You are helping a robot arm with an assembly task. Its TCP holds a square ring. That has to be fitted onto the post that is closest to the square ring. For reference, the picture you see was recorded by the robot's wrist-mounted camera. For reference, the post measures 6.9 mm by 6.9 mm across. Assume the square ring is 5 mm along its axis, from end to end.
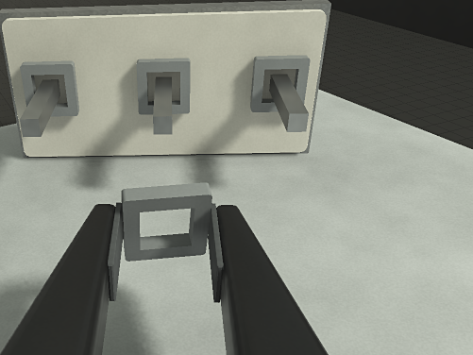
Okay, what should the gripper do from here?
Tilt the square ring's rear end 8 degrees left and 13 degrees toward the camera, pivoting on its leading end. Then push it straight on.

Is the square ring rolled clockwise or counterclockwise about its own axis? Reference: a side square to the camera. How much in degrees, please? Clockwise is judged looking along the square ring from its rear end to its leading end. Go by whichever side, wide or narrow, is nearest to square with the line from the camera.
clockwise, 9 degrees

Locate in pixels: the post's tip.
[162, 125]

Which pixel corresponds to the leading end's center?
[164, 216]

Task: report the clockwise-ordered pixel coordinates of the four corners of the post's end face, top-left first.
[152, 116], [172, 116], [172, 134], [153, 134]

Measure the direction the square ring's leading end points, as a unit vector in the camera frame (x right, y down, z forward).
[-0.12, -0.76, 0.64]

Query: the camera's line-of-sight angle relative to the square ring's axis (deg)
45 degrees

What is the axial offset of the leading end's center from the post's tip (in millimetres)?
67.2 mm

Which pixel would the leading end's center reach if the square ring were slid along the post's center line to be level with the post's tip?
[165, 121]
